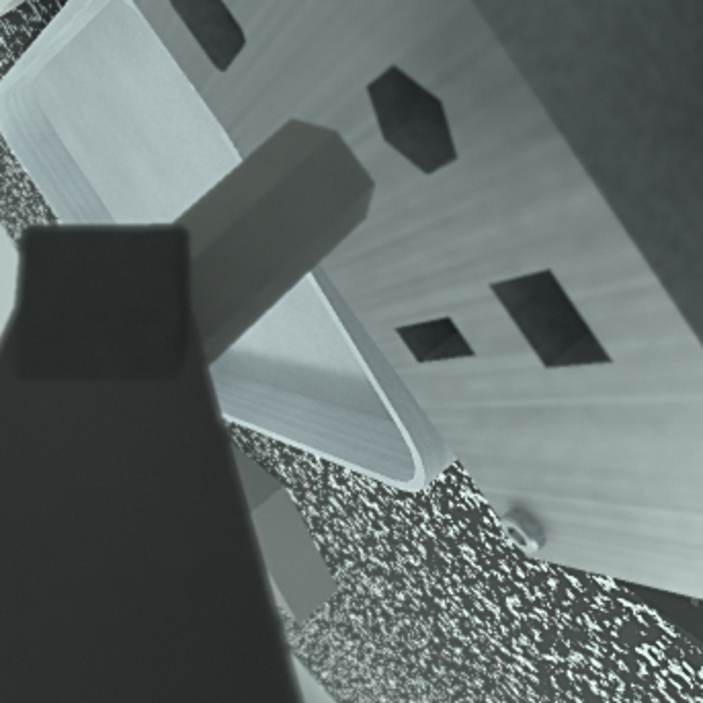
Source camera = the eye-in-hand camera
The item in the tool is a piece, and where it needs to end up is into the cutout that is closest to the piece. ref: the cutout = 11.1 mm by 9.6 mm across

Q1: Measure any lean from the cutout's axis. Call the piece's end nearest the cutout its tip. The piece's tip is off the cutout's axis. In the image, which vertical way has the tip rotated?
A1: Up
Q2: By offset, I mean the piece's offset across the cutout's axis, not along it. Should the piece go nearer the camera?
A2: Yes
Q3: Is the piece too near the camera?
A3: No
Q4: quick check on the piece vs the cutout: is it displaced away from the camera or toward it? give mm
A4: away from the camera, 0.8 mm
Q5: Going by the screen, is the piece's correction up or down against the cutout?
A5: The correction is down on the screen.
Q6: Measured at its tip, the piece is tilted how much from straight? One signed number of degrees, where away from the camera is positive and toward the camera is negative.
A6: +3.1°
